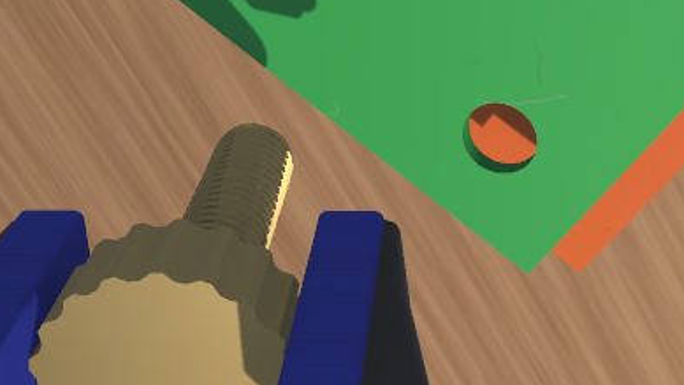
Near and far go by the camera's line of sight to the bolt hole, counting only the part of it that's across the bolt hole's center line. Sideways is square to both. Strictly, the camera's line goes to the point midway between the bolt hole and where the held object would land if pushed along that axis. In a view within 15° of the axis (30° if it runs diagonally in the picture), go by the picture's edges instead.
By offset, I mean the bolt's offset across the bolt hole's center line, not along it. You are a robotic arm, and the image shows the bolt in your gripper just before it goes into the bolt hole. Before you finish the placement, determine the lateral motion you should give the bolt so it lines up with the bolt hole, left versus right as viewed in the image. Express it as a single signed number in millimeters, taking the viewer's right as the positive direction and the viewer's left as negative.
+27 mm
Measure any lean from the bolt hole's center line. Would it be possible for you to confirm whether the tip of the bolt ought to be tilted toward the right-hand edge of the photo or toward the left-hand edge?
It ought to be tilted toward the right-hand edge.
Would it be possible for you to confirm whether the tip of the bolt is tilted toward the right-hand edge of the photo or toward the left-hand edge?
It is tilted toward the left-hand edge.
